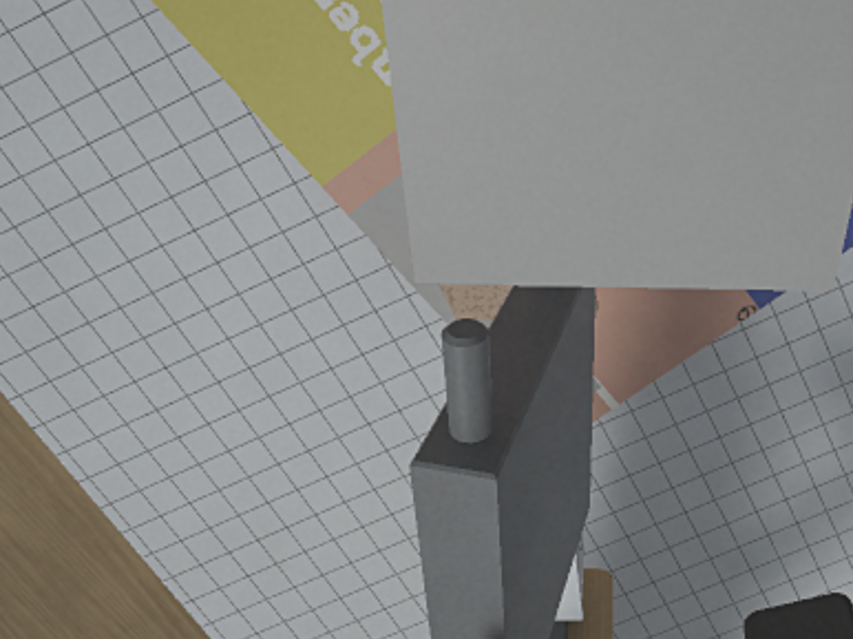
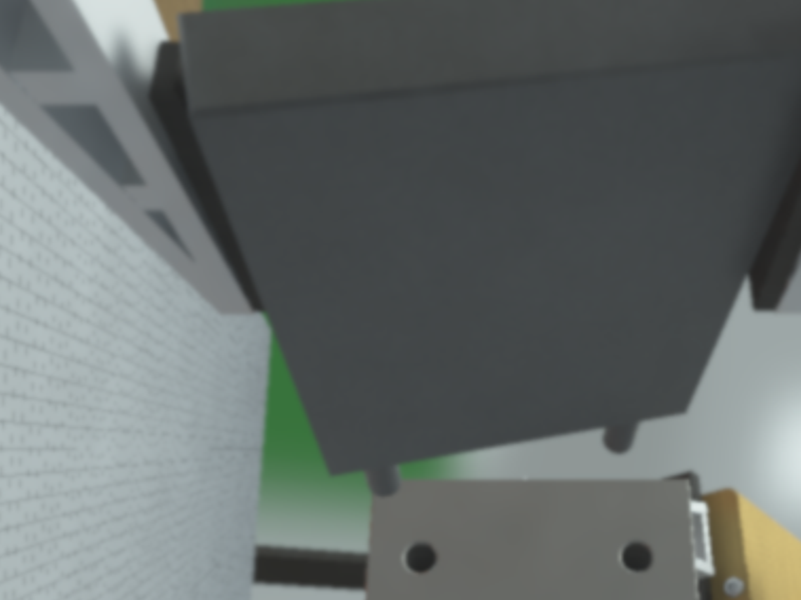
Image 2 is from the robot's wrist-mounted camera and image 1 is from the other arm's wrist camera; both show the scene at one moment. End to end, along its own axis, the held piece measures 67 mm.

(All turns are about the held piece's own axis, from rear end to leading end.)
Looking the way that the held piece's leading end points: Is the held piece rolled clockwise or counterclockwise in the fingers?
counterclockwise

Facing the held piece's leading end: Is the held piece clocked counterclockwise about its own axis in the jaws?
no

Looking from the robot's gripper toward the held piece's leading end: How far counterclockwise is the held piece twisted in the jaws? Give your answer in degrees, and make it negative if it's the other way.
12.1

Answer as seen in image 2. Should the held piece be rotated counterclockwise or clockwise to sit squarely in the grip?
clockwise

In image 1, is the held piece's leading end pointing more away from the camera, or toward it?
toward
